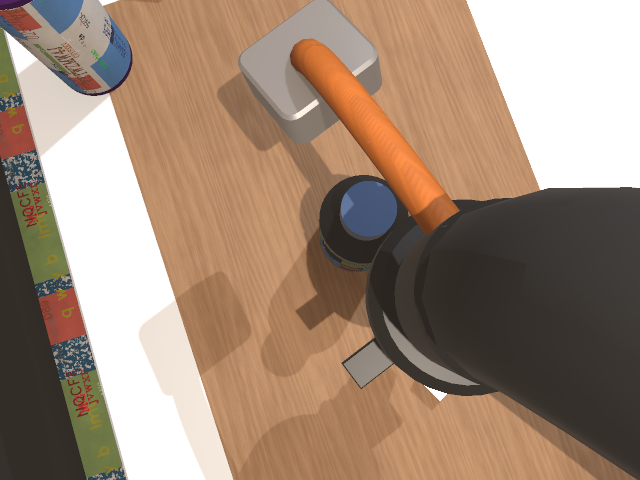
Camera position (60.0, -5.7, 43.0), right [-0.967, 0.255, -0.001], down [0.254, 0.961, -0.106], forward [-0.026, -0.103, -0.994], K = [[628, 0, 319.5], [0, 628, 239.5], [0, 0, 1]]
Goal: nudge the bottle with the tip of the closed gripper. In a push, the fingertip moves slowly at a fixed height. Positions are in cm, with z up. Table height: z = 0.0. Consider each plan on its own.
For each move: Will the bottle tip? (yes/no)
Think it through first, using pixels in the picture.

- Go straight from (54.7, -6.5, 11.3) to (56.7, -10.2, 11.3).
Center of mass: (360, 226)
Path: (418, 263) to (359, 203)
The push is 11.3 cm up, and the edge of the base is 2.5 cm past the center of mass.
Tipping takes table friction over about 0.2, and most tables have more.
Answer: yes

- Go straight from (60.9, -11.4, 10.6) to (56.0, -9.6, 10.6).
Center of mass: (360, 226)
Path: (275, 204) to (374, 213)
The push is 10.6 cm up, and the edge of the base is 2.5 cm past the center of mass.
Tipping takes table friction over about 0.2, and most tables have more.
Answer: yes
